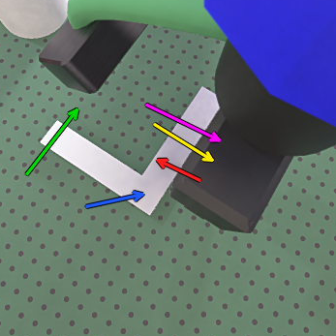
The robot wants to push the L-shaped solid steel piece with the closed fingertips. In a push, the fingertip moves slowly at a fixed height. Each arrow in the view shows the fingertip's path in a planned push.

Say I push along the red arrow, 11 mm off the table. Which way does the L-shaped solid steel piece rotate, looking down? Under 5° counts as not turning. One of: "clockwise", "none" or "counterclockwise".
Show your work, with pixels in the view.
The push goes from (199, 180) to (158, 160).
In the view, it goes mostly left.
The center of mass is at (141, 153).
The push's line passes through the center of mass.
Pushing left, through the center of mass, slides it with almost no turn.
Answer: none
